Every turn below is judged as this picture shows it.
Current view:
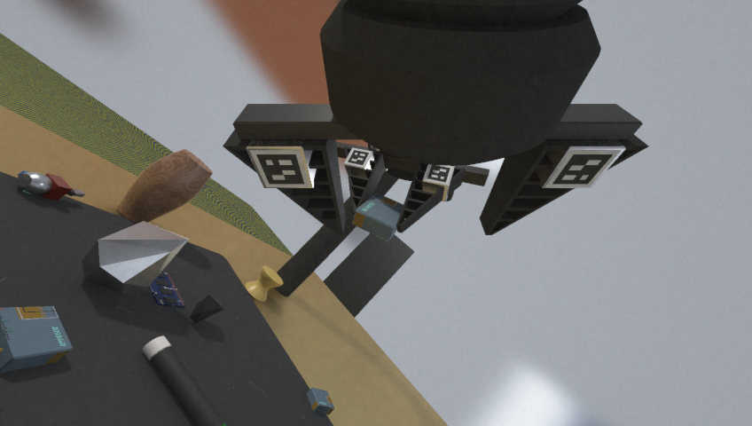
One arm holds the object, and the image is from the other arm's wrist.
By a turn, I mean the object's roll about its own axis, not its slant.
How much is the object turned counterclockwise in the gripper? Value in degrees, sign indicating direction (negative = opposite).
-11

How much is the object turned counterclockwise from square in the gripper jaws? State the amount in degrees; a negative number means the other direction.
-11
